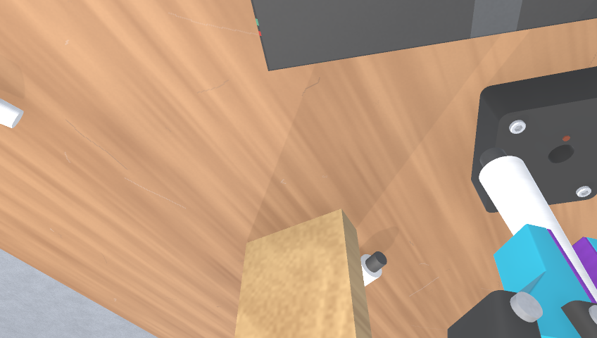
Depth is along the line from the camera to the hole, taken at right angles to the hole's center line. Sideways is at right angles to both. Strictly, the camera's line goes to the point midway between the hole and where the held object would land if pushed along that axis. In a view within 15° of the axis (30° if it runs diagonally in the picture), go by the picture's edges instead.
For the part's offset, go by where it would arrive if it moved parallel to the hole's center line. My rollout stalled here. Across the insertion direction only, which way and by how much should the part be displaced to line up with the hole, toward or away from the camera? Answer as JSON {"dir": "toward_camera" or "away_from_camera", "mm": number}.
{"dir": "away_from_camera", "mm": 22.7}
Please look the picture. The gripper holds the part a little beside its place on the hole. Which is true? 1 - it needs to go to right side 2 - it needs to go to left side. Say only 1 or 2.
1
